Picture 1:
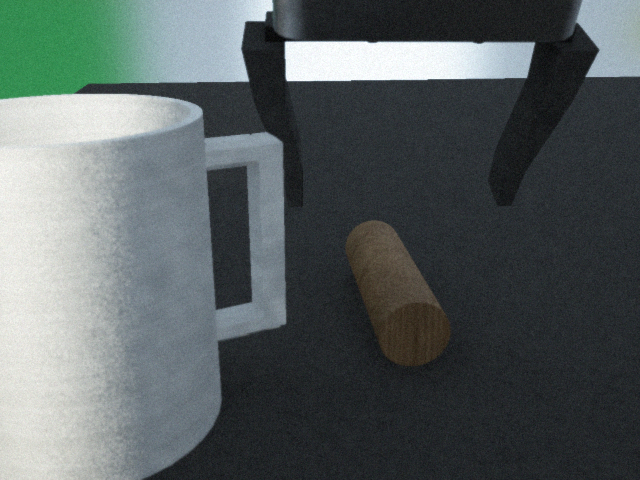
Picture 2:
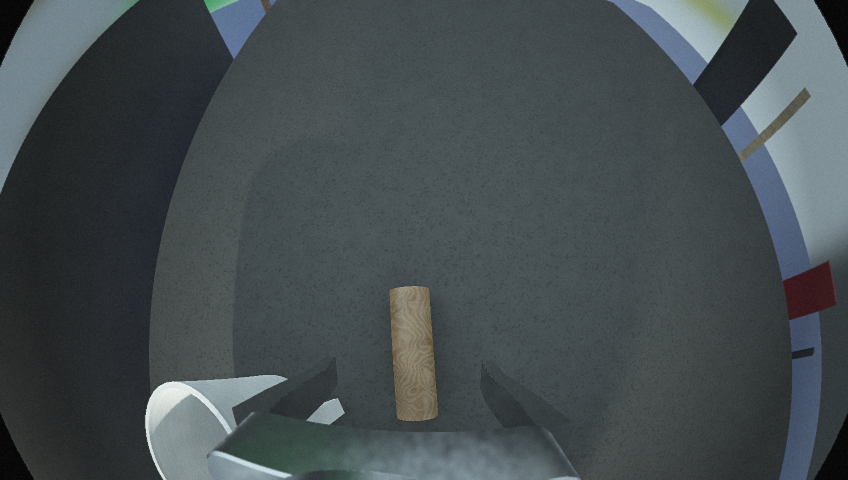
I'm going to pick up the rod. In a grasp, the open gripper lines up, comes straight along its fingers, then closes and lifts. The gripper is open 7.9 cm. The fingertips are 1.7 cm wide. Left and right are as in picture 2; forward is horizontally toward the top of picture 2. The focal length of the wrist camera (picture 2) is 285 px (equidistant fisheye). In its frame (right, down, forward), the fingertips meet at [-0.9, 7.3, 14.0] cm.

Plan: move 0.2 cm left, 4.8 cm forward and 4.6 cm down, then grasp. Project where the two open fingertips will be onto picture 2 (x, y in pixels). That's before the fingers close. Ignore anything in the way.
[355, 299] and [464, 301]

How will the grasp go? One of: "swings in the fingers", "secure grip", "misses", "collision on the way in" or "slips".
secure grip
